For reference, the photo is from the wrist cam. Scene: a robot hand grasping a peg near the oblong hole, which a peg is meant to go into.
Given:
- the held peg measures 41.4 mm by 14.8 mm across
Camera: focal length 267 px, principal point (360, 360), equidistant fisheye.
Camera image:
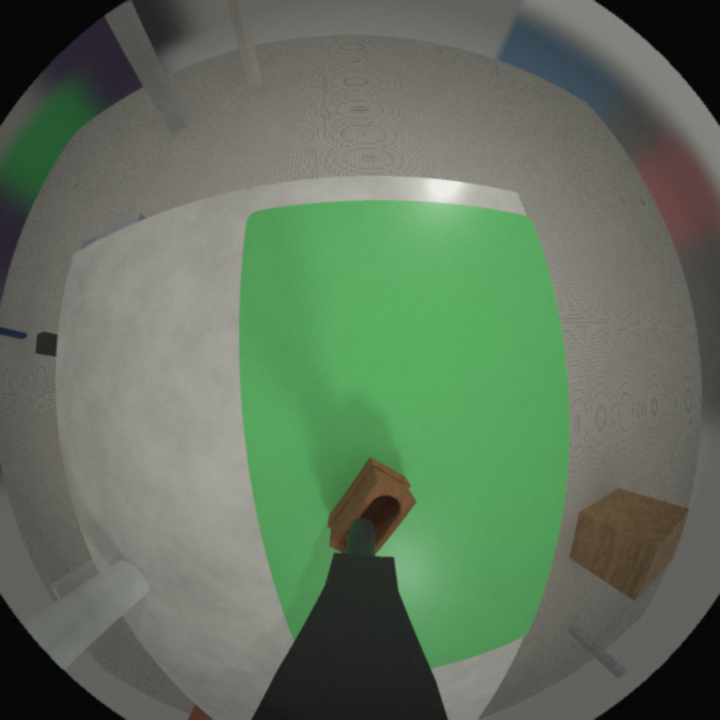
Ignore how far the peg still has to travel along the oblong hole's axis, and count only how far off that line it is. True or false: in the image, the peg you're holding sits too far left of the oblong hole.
True
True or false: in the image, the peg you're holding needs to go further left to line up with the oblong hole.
False
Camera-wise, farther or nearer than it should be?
Farther
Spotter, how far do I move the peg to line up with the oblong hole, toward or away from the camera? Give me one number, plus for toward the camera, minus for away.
+10 mm
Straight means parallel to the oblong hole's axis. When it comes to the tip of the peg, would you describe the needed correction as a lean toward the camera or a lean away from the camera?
Toward
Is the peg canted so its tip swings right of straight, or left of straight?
Right
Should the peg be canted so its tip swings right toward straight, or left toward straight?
Left
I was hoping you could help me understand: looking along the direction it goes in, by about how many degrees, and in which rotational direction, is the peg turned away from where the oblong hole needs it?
28° counterclockwise
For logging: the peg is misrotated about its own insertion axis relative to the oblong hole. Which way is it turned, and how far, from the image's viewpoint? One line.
counterclockwise 28 degrees
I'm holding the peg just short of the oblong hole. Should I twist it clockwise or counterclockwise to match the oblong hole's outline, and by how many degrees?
Clockwise, 28 degrees.
